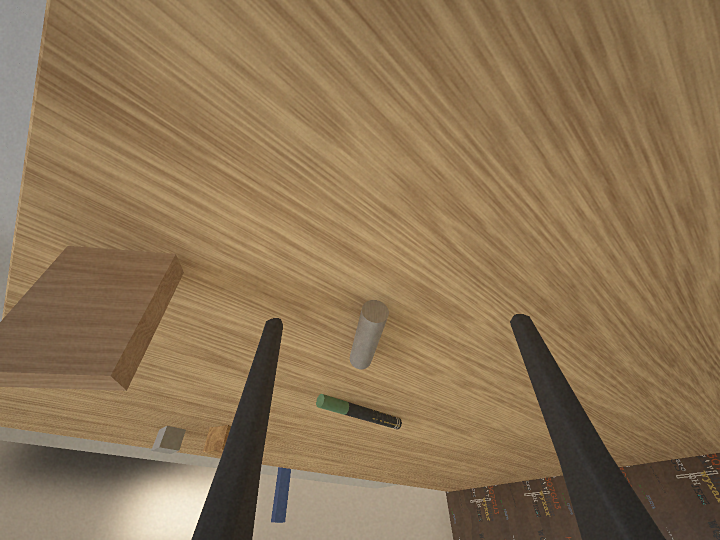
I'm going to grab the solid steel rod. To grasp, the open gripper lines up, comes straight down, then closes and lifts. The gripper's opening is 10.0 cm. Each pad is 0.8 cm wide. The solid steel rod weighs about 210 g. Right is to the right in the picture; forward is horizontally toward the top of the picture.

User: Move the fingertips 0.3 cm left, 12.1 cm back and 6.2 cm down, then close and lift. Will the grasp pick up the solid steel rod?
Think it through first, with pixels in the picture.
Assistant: Open fingertips: (316, 338) and (433, 336)
Their height above the table: 1.0 cm
Way in: clear.
The fingers overlap it by 1.1 cm from their tips.
Width at the pads: 2.1 cm
Once gripped, the pads press on it about 5° from head-on.
Weight: about 210 g
Center of mass: (367, 337), 0.0 cm horizontally from the middle of where it's gripped
The pads can hold that.
Answer: Yes.

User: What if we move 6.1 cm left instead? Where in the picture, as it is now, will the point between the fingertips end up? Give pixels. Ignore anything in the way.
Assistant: (256, 322)

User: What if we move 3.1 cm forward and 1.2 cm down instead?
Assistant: (401, 250)

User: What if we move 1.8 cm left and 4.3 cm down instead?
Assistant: (355, 252)

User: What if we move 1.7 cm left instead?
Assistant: (357, 320)

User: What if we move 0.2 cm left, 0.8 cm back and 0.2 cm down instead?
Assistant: (390, 326)

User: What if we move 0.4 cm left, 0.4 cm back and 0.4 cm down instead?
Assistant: (386, 318)

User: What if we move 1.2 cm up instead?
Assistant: (399, 345)

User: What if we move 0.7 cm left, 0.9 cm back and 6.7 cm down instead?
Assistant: (373, 234)
